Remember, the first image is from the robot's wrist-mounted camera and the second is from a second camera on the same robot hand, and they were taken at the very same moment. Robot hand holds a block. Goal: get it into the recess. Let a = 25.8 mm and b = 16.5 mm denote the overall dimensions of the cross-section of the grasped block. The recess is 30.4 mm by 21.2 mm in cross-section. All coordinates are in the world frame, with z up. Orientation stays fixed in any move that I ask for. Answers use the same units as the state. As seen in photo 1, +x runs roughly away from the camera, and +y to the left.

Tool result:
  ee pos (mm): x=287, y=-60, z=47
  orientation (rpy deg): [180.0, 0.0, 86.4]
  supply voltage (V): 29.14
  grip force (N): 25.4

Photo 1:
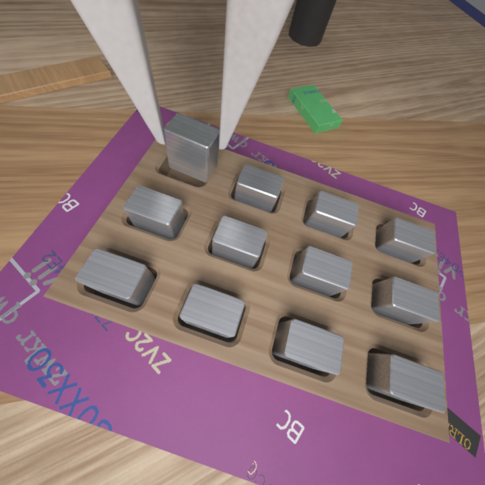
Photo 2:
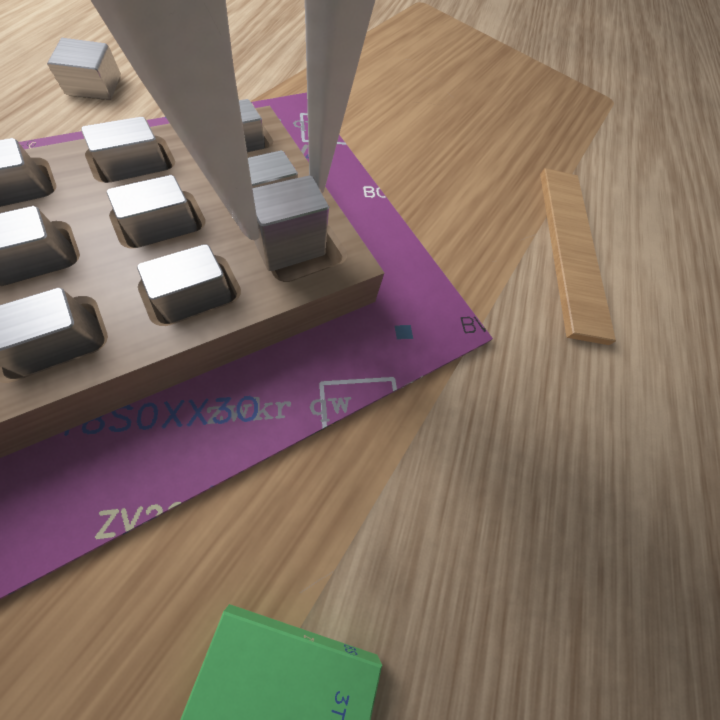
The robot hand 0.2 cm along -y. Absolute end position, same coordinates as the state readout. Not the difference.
x=287, y=-62, z=47
